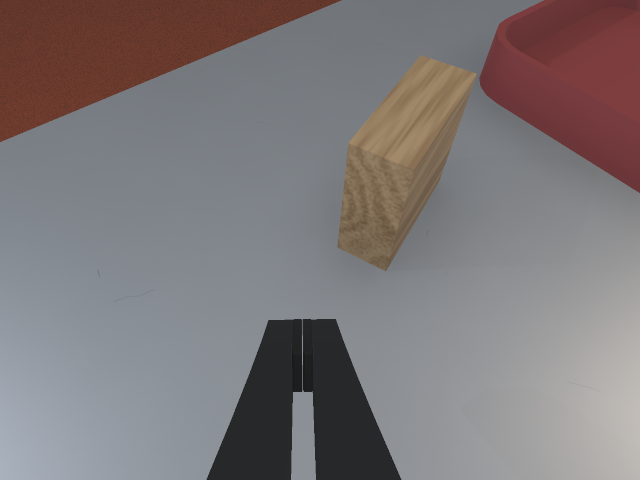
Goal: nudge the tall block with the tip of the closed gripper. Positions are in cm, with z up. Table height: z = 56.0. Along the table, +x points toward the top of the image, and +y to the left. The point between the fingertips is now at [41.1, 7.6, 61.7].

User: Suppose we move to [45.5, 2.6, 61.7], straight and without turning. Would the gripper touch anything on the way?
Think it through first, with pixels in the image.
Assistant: Path of the gripper's tip: [302, 336] to [451, 215]
Height above the table: 5.7 cm to 5.7 cm
Nothing is in the way.
Answer: No

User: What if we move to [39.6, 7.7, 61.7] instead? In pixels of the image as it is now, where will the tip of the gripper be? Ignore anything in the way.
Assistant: [295, 387]

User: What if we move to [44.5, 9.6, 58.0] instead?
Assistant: [253, 292]

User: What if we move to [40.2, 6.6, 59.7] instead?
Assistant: [332, 389]

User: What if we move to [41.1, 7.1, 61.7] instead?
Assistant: [317, 335]

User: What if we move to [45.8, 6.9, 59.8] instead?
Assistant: [323, 239]

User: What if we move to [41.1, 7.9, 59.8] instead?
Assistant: [293, 361]

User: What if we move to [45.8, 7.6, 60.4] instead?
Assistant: [305, 230]
